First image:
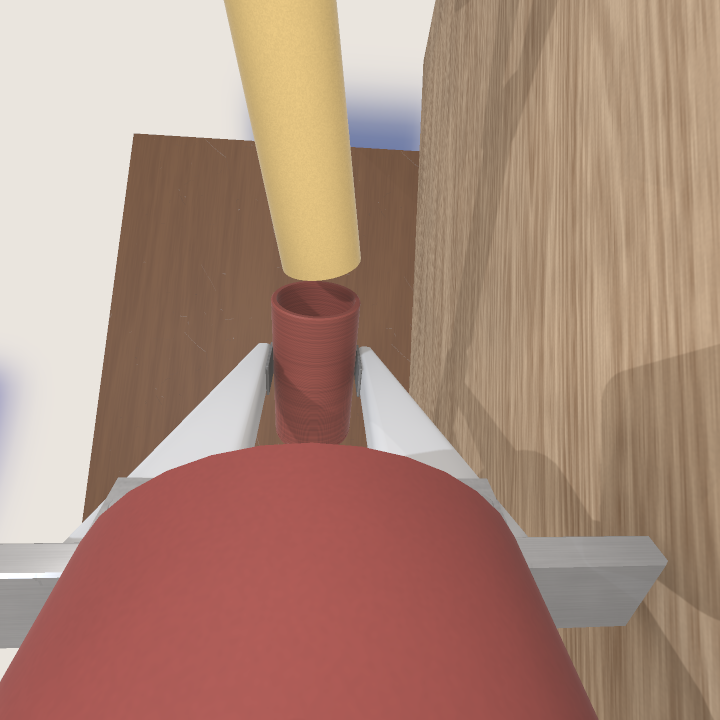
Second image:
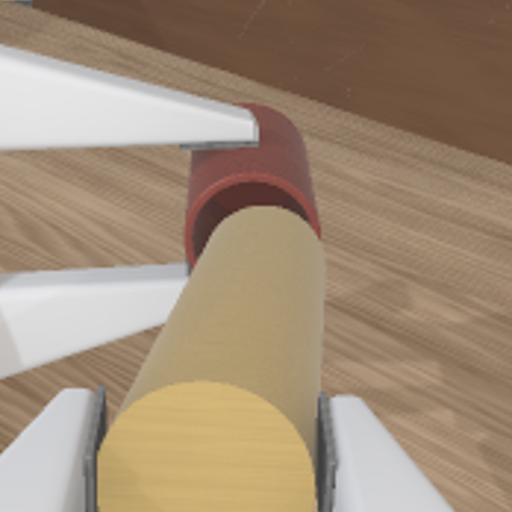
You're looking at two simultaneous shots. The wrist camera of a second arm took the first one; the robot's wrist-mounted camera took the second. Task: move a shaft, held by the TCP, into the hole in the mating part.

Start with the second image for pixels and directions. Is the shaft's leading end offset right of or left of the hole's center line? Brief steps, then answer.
Tip at (264, 266), hole at (252, 240)
Gap along the axis ≈ 11.0 mm
Pushed straight in, it lands at (263, 246)
Its miss has a component of 10.3 px right
Scale that way ≈ 4.99 px/mm
Offset = 10.3 / 4.99 = 2.1 mm
Final answer: right
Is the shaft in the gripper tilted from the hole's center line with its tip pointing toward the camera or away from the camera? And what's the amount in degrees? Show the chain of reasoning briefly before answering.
If it were straight, the shaft would be seen about 22° from end-on
It's seen about 12° from end-on
Its back end leans 22 - 12 = 10° toward the camera, so its tip points away from the camera
Final answer: away, 10 degrees
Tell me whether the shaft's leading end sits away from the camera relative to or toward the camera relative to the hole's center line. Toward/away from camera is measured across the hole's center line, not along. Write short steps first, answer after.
The second image: tip at (264, 266), hole at (252, 240)
The first image: tip at (321, 261), hole at (316, 298)
Let g be the gap along the axis, d the offset away from the second image's camera, and s the offset to the right in the second image
s ≈ 2.1 mm
In the second image it looks 5.1 mm out along the axis: 0.35 g + 0.94 d - 0.01 s = 5.1
In the first image it looks 10.8 mm out along the axis: 0.9 g + 0.01 d + 0.43 s = 10.8
Solving: g = 11.0 mm, d = 1.4 mm
Final answer: away
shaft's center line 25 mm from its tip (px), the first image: (308, 174)
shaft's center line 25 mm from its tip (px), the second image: (256, 296)
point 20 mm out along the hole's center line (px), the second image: (254, 278)
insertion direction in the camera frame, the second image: [-0.07, -0.48, 0.87]
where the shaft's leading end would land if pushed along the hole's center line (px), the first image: (320, 295)
